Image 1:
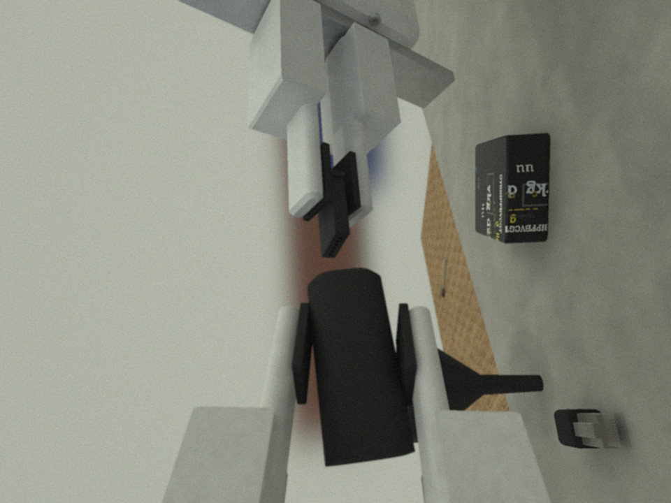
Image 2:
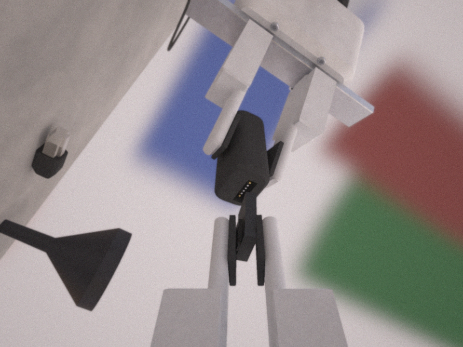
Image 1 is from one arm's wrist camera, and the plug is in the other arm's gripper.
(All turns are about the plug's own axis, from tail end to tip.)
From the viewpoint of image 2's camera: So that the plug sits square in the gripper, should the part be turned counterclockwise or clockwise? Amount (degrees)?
Counterclockwise, 14 degrees

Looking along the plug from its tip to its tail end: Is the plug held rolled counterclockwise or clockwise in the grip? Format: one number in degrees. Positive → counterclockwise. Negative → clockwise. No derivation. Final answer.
14

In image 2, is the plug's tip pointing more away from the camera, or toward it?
Away

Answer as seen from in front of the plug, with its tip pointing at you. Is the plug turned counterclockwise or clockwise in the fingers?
Counterclockwise

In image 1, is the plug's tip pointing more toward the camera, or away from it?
Toward

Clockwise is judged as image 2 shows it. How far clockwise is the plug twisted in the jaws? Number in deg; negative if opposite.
14
